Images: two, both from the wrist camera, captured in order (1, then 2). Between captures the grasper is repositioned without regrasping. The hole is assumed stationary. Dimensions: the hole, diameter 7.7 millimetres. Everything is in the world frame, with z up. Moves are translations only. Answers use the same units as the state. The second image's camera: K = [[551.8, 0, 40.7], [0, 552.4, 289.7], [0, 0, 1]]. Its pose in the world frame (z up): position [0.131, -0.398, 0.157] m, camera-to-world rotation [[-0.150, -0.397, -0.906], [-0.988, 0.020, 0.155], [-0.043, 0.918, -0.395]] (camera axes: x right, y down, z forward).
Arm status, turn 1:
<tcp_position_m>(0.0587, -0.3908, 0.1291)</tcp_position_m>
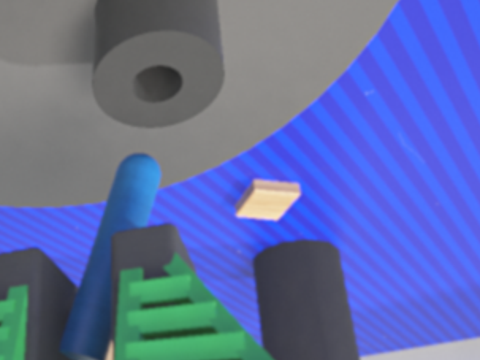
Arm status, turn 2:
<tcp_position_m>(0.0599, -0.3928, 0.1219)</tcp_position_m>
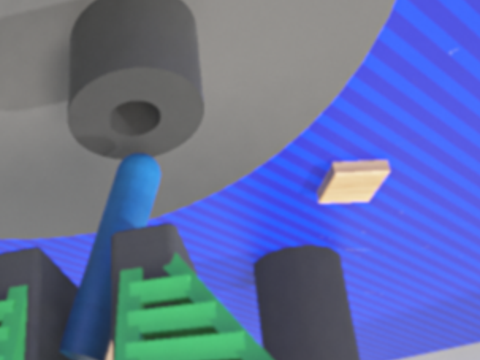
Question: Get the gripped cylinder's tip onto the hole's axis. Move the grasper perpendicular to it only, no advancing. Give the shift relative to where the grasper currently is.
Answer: (0.0047, 0.0013, 0.0000)
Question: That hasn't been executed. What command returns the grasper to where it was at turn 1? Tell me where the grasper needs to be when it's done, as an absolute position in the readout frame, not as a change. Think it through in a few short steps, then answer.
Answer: Now at (0.0599, -0.3928, 0.1219)
Move by (-0.0012, 0.0020, 0.0072)
x: 0.0599 - 0.0012 = 0.0587
y: -0.3928 + 0.0020 = -0.3908
z: 0.1219 + 0.0072 = 0.1291
=> (0.0587, -0.3908, 0.1291)
